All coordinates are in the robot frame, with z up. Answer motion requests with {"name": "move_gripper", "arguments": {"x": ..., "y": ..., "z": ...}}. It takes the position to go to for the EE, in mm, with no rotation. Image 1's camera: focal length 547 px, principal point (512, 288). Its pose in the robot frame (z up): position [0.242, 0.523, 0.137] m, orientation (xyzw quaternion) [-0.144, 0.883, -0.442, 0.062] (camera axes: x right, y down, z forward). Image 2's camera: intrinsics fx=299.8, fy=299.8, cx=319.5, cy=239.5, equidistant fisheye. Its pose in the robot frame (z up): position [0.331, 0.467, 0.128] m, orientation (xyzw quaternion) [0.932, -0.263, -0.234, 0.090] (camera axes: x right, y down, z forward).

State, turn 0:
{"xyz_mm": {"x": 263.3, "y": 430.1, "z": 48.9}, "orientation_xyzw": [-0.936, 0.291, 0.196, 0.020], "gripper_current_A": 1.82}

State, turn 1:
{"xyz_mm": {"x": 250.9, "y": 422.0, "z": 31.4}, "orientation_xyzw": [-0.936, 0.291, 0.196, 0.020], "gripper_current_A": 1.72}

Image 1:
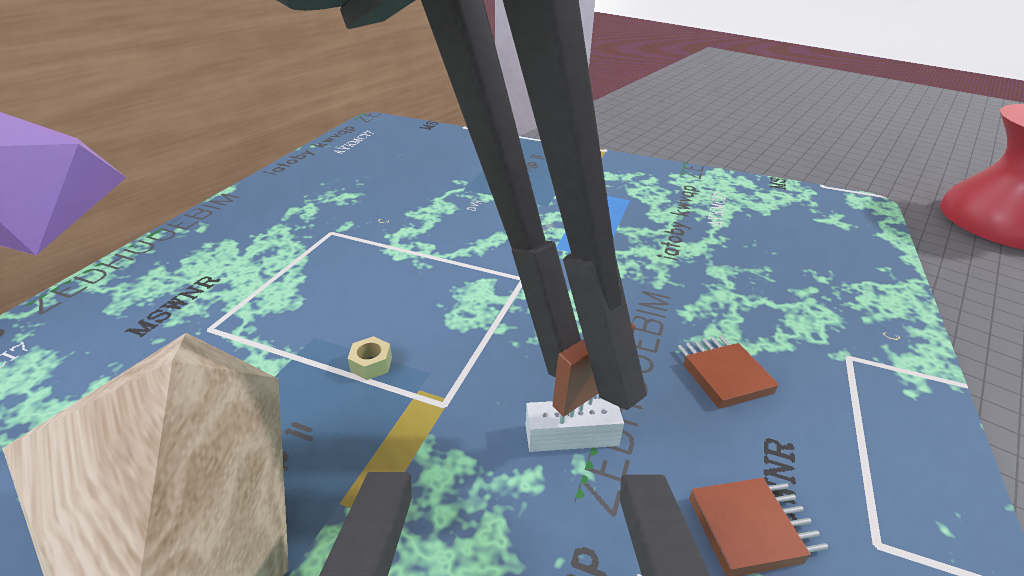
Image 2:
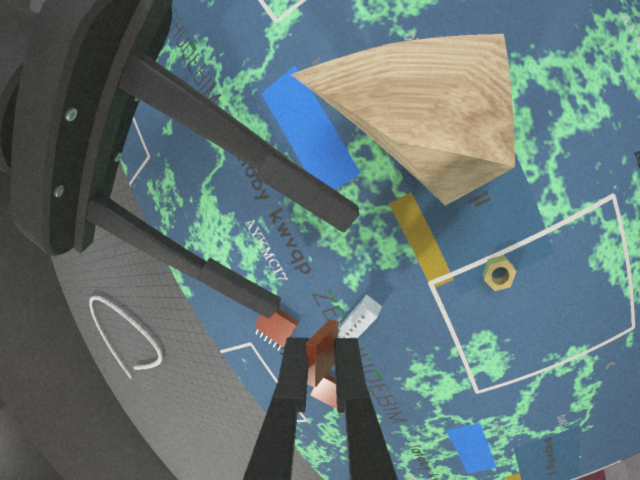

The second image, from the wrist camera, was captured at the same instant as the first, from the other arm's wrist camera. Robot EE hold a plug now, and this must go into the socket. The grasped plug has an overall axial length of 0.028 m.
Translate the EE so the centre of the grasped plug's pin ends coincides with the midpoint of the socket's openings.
{"name": "move_gripper", "arguments": {"x": 254.0, "y": 418.8, "z": 23.6}}
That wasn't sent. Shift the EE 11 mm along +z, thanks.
{"name": "move_gripper", "arguments": {"x": 250.9, "y": 422.0, "z": 42.4}}
